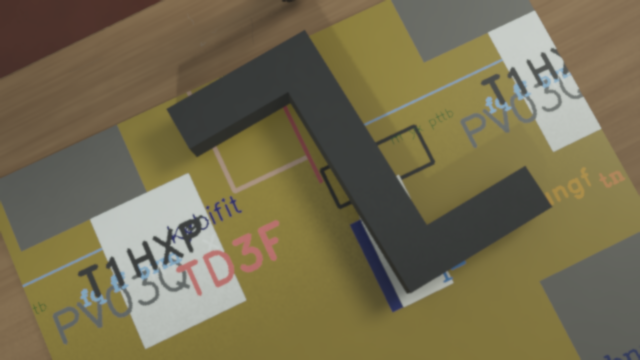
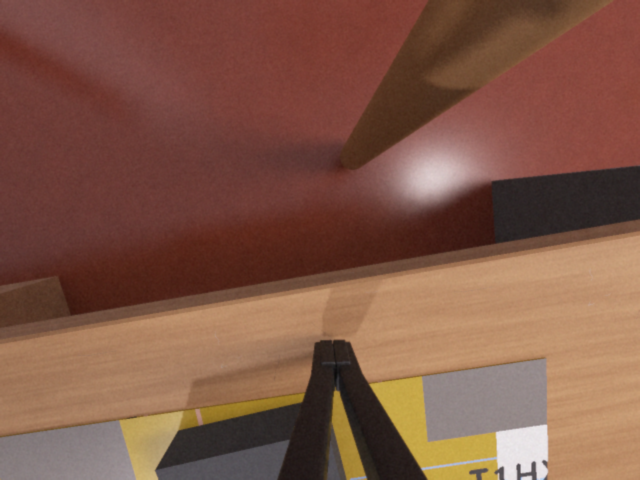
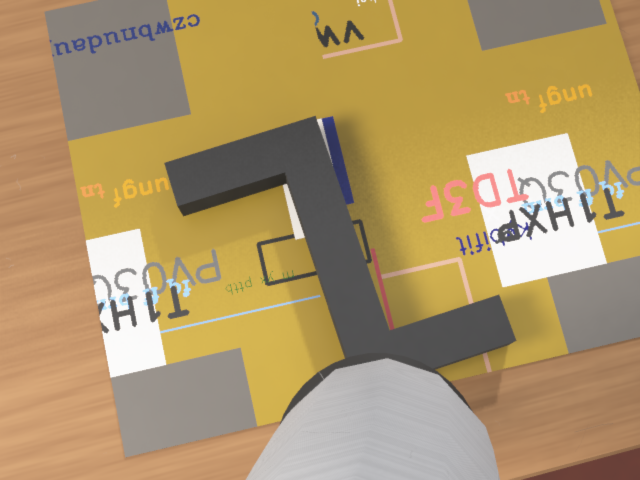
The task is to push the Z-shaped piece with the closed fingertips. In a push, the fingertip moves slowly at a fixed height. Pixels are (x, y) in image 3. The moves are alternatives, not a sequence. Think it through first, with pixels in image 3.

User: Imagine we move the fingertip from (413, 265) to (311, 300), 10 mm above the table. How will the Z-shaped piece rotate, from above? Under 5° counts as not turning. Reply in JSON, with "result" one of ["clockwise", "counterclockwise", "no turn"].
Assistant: Center of mass: (336, 254)
Looking along the push, its line passes 21 mm left of the center of mass.
Pushing on the left turns it clockwise.
Answer: {"result": "clockwise"}

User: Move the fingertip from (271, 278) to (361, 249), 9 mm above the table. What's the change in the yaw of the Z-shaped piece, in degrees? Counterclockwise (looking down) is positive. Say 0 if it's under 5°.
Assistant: Center of mass: (336, 254)
Looking along the push, its line passes 1 mm right of the center of mass.
That leaves almost no lever to turn it.
Answer: 0

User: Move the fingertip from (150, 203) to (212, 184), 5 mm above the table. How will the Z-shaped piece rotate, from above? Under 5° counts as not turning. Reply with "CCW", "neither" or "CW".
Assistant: Center of mass: (336, 254)
Looking along the push, its line passes 67 mm left of the center of mass.
Pushing on the left turns it clockwise.
Answer: CW
